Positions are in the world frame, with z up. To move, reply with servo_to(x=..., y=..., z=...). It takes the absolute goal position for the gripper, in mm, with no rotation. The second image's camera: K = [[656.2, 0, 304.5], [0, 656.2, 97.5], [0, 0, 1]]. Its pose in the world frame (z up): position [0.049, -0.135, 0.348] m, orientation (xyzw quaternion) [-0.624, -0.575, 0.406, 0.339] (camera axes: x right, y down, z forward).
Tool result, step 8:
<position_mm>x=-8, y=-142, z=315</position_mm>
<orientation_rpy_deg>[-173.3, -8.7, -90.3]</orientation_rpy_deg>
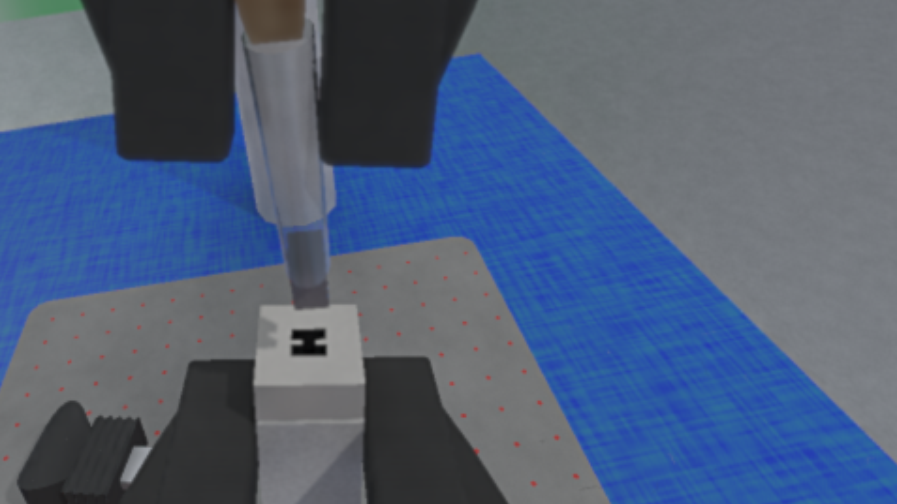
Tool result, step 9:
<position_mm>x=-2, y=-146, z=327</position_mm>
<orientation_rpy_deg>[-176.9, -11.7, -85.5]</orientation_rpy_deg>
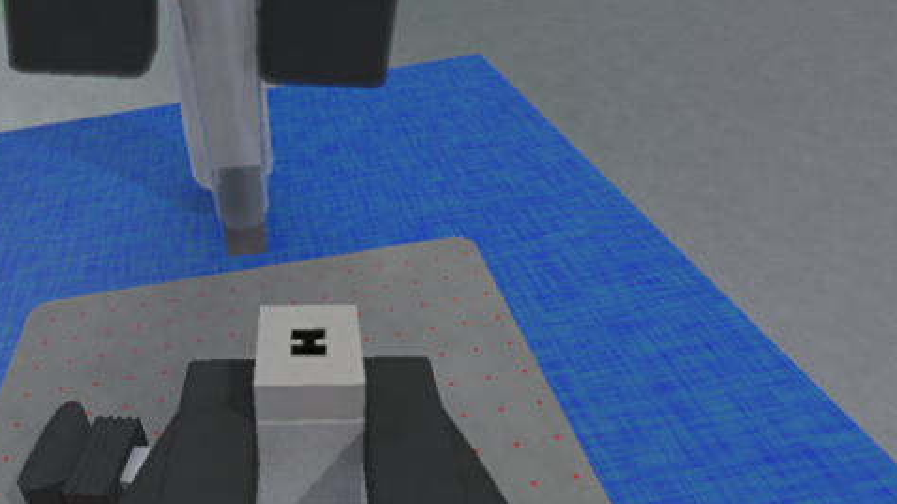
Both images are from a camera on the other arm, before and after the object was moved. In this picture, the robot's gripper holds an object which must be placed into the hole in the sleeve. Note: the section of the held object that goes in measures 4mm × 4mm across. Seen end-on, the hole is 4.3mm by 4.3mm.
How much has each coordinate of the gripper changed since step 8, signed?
x=6, y=-4, z=12

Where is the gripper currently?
x=-2, y=-146, z=327
